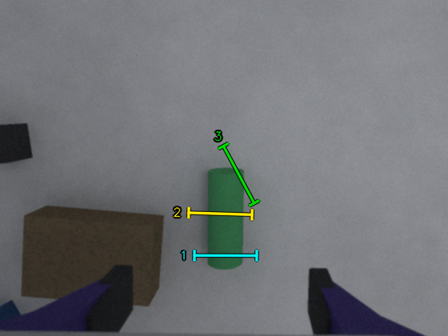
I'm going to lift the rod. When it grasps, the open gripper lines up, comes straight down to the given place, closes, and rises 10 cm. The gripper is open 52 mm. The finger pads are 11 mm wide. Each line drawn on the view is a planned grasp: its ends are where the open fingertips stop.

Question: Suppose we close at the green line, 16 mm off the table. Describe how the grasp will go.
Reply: It slips out as the fingers close.
